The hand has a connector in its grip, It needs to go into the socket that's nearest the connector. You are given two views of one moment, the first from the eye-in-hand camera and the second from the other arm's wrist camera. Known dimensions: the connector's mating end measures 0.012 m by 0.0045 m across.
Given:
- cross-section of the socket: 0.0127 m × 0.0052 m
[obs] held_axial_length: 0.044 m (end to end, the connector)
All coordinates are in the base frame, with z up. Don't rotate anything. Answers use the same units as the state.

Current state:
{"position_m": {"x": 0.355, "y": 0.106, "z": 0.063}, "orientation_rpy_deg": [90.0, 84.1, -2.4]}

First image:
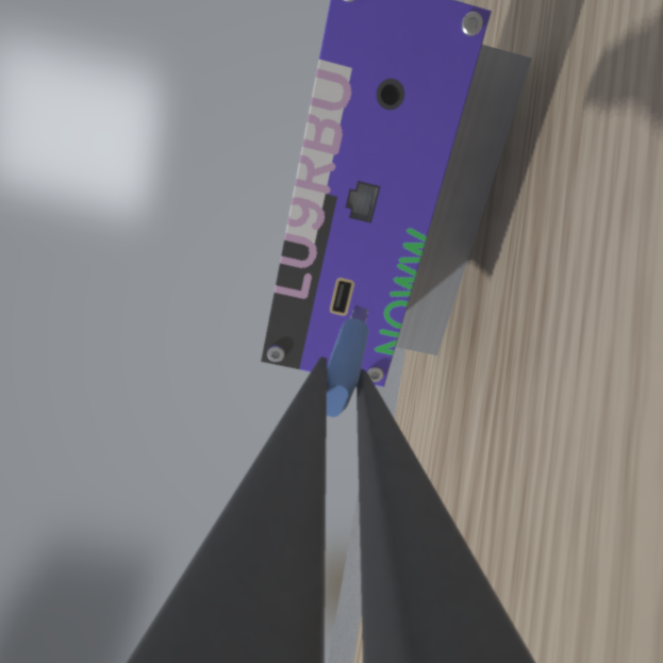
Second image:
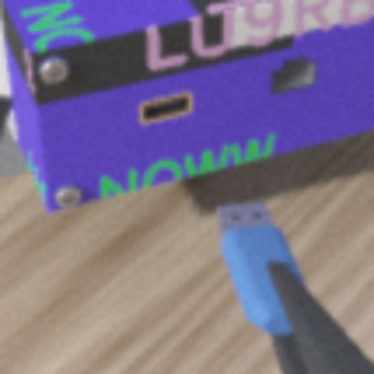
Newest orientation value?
[90.0, 84.1, -2.4]
